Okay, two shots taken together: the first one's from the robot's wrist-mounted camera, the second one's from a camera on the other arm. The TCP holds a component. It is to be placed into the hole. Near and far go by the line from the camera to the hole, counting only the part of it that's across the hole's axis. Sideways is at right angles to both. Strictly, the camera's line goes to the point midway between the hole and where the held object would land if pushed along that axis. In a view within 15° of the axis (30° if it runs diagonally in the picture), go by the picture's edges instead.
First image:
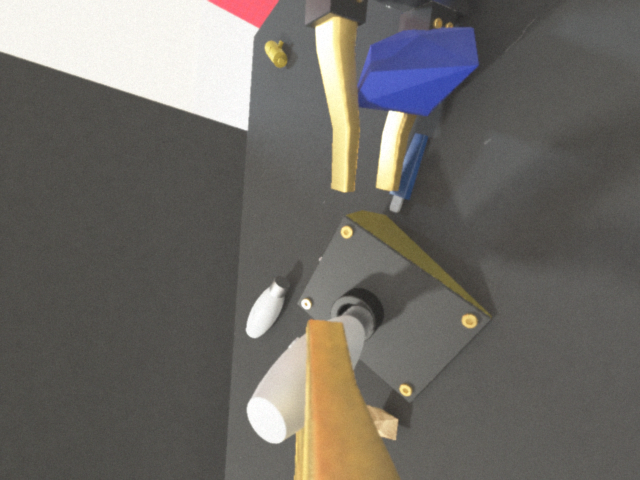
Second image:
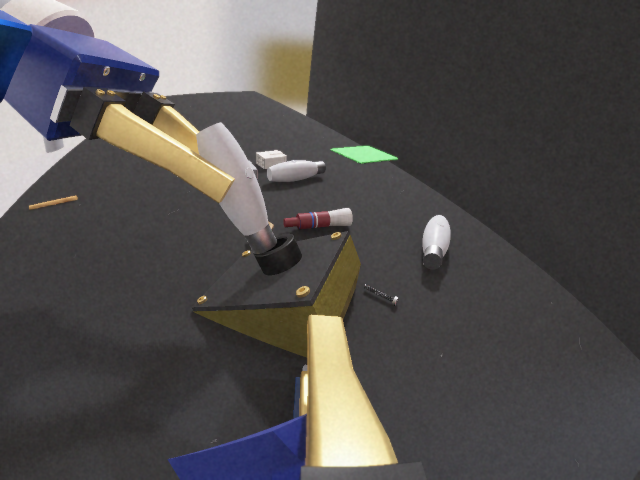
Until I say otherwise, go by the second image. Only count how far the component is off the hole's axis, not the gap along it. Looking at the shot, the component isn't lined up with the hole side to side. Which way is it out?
Left

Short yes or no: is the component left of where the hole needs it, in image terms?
Yes

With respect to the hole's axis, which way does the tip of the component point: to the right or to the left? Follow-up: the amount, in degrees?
right, 1 deg

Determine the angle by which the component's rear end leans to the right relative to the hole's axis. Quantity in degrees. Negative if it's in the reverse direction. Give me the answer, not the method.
-1
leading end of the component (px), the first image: [359, 319]
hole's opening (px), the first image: [351, 319]
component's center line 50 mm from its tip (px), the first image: [300, 383]
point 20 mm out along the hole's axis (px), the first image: [331, 339]
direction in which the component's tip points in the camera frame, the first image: [0.50, -0.20, 0.84]
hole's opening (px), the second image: [273, 244]
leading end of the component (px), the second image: [265, 247]
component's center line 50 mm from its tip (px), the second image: [223, 160]
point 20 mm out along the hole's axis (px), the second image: [257, 210]
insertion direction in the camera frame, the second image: [0.36, 0.86, 0.37]
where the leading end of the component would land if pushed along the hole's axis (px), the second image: [265, 248]
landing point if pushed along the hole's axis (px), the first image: [360, 319]

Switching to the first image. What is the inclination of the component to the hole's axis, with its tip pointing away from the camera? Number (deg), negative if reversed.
0

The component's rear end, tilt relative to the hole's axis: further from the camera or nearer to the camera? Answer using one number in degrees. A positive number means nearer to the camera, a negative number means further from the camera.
0
